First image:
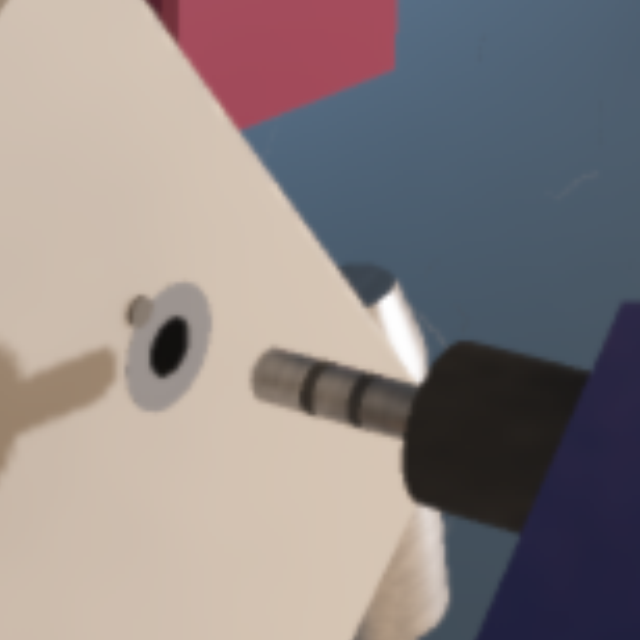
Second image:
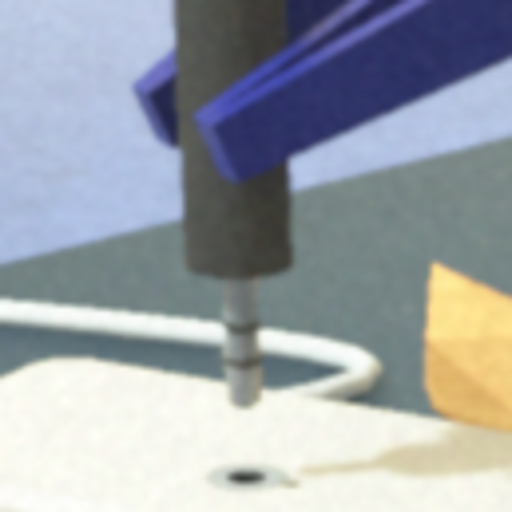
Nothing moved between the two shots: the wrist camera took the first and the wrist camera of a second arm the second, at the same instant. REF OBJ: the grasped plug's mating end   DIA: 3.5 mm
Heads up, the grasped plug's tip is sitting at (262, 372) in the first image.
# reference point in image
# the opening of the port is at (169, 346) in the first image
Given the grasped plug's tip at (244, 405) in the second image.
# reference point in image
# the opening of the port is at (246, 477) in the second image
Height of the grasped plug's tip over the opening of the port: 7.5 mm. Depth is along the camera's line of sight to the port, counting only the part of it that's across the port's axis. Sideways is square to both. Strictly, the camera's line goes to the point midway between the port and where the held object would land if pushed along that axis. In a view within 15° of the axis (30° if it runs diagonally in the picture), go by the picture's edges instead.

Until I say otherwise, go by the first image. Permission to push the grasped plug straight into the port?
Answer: Yes. It's lined up and straight, so push it straight in.
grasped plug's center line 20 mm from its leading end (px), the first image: (531, 445)
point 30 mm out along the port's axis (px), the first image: (568, 454)
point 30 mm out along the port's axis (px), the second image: (235, 174)
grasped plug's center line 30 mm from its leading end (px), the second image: (232, 93)
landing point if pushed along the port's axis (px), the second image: (247, 477)
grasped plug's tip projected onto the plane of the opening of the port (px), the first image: (168, 347)
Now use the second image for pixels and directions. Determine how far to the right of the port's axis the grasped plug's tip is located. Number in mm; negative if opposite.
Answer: 0
